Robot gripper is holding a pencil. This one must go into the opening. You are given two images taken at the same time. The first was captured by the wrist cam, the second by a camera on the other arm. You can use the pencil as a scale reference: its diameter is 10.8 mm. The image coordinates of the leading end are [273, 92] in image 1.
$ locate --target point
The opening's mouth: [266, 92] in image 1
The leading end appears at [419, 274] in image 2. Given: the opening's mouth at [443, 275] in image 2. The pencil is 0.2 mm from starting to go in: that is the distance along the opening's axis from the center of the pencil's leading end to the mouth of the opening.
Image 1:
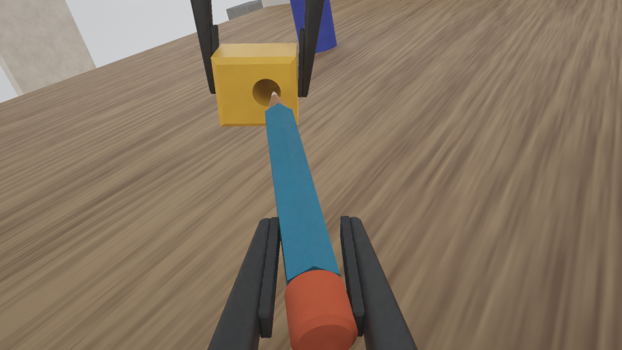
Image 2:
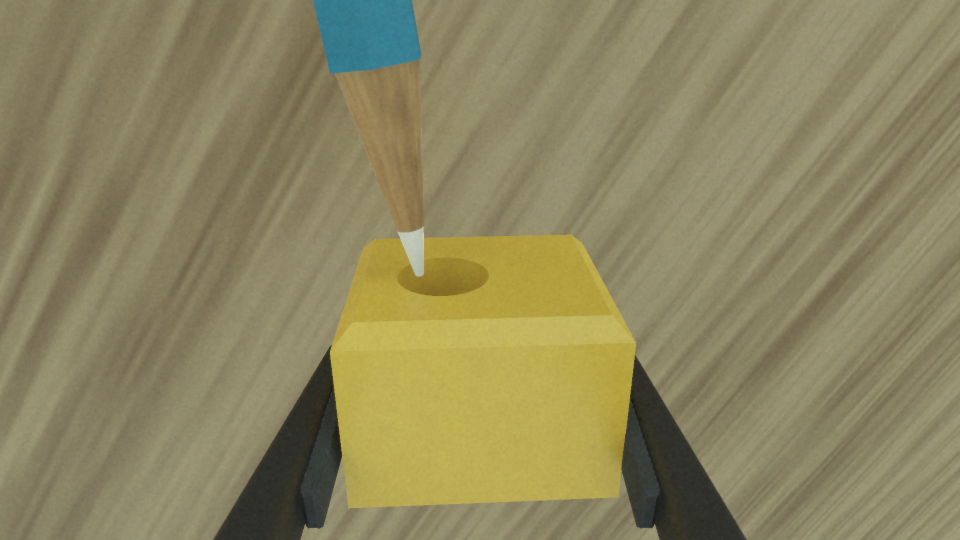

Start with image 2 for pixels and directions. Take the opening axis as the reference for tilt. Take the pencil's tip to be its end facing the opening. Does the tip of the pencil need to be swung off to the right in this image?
No.
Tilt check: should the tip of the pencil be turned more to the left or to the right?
left
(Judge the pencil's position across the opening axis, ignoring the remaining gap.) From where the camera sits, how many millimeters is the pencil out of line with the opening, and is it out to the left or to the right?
2.9 mm, to the left
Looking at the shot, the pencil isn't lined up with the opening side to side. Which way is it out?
Left
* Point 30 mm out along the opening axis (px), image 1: [259, 123]
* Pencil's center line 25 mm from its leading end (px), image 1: [279, 117]
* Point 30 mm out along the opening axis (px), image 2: [435, 14]
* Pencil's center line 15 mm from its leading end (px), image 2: [395, 156]
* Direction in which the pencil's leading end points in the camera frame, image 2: [0.14, 0.90, 0.41]
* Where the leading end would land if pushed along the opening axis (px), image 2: [419, 276]
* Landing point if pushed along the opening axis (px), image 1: [273, 92]
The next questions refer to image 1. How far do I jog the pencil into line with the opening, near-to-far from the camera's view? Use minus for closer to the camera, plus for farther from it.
+0.8 mm
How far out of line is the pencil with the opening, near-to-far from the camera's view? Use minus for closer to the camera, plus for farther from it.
-0.8 mm
